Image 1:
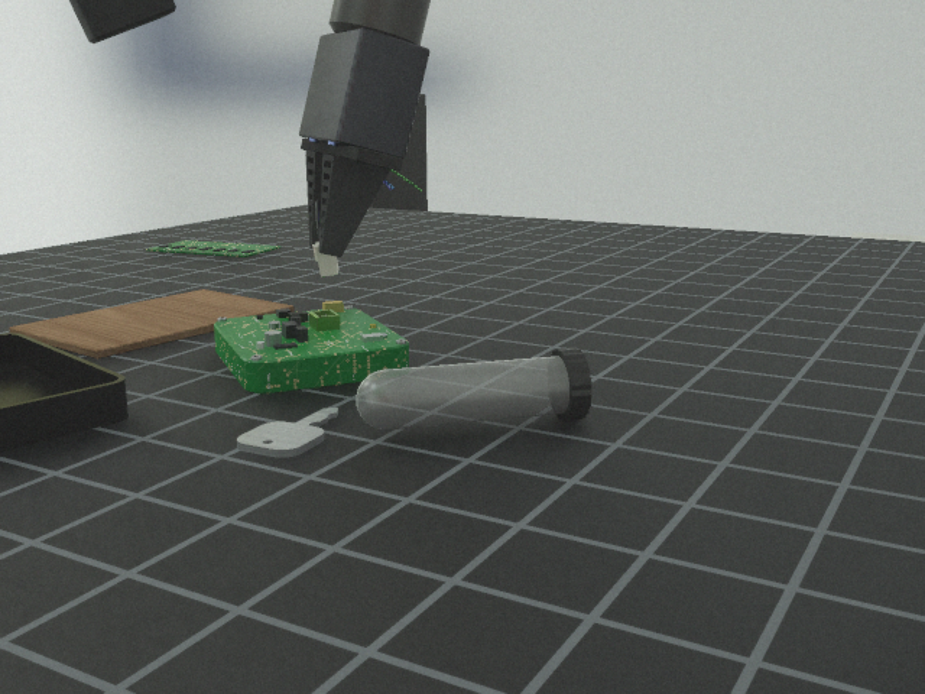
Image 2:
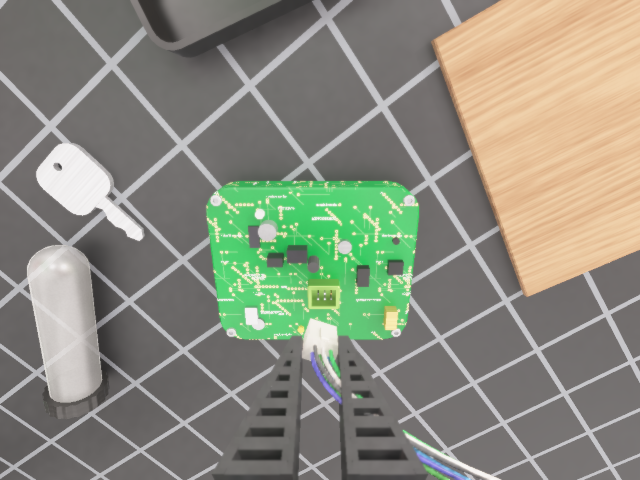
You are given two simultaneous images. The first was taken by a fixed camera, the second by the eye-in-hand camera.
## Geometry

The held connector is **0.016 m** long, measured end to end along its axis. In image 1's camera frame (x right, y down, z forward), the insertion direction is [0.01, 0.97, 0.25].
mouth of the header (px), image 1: [324, 313]
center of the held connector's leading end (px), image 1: [330, 273]
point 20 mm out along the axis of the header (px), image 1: [322, 274]
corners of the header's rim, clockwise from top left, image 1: [312, 311], [329, 310], [336, 314], [318, 316]
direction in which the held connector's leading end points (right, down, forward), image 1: [0.15, 0.94, 0.30]
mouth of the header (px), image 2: [323, 298]
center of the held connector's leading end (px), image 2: [320, 331]
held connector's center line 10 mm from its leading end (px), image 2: [320, 344]
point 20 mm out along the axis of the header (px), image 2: [324, 323]
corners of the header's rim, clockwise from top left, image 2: [311, 289], [336, 289], [335, 306], [311, 306]
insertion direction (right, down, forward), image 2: [0.00, -0.36, 0.93]
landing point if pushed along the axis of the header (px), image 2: [320, 304]
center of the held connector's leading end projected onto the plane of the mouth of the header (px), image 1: [331, 313]
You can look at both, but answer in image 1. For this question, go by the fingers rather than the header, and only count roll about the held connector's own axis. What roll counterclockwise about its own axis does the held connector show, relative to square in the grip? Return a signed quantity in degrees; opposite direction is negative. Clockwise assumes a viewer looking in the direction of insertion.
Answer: -19
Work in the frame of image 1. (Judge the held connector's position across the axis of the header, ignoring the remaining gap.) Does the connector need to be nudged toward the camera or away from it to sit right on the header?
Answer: Away from it
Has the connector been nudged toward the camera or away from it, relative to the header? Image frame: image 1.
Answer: Toward it
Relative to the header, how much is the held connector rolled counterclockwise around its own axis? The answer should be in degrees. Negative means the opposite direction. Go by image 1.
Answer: -19
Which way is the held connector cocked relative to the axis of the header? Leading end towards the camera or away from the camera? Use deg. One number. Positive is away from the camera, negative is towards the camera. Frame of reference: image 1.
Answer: 2
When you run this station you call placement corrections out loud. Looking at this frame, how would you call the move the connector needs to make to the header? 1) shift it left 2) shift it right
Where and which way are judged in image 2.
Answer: 2
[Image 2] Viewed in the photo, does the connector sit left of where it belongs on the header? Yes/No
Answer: Yes
